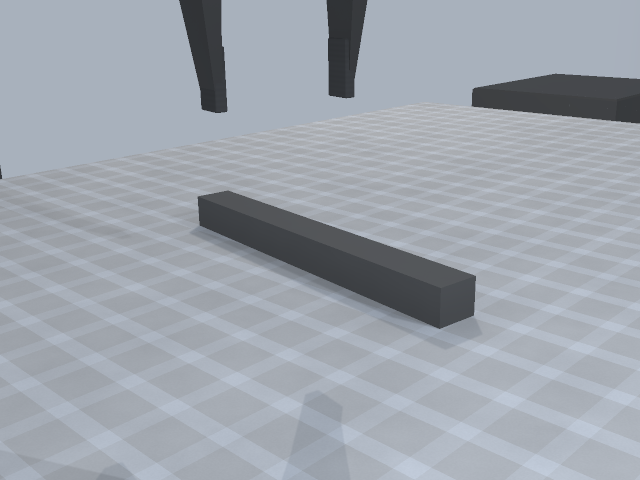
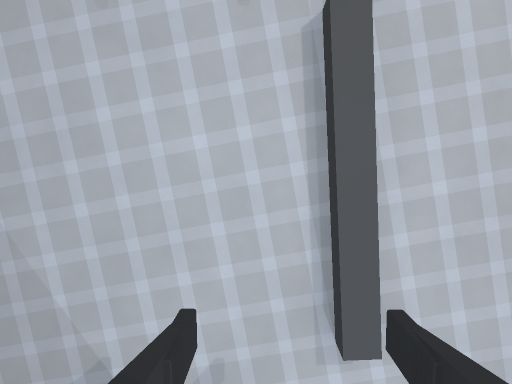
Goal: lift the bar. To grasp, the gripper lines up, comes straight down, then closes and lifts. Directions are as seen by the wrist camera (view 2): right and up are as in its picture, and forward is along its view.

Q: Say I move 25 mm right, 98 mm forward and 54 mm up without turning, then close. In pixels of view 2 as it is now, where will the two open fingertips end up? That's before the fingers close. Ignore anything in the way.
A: (259, 189) and (359, 188)

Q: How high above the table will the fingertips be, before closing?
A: 11 mm

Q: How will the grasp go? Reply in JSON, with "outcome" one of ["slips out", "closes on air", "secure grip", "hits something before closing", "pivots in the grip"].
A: {"outcome": "hits something before closing"}

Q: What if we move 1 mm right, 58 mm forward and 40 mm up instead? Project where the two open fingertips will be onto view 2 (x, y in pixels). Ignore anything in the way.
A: (219, 213) and (343, 212)

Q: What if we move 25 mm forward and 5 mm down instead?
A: (207, 314) and (361, 315)

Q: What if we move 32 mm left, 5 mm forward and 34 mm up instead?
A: (120, 237) and (298, 237)
